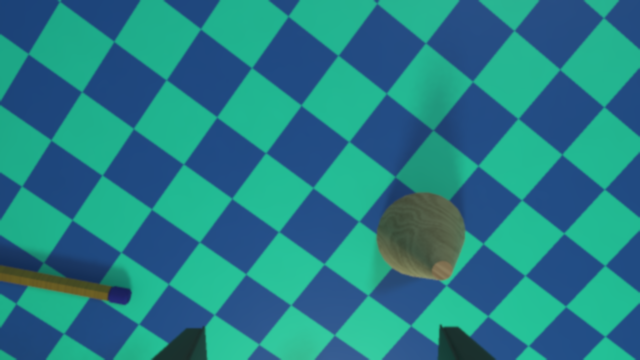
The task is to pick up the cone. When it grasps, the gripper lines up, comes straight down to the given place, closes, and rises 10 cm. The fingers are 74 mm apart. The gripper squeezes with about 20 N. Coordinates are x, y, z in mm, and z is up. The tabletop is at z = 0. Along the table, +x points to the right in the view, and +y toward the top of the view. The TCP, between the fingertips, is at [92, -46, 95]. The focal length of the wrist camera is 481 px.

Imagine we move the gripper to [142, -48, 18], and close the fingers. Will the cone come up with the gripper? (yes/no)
yes
